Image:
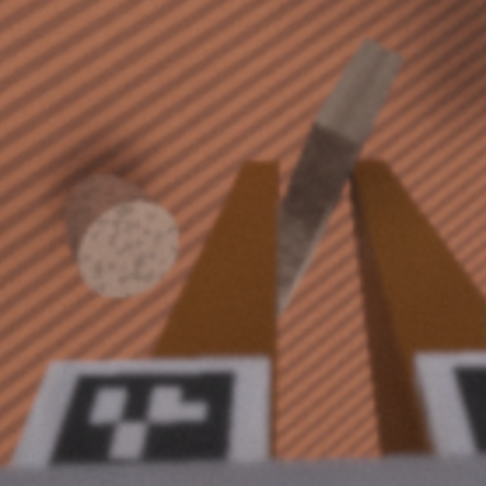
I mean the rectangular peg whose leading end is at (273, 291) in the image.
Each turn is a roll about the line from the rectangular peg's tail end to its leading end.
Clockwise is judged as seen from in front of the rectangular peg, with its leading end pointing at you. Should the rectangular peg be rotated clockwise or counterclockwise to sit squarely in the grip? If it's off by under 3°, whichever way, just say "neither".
clockwise
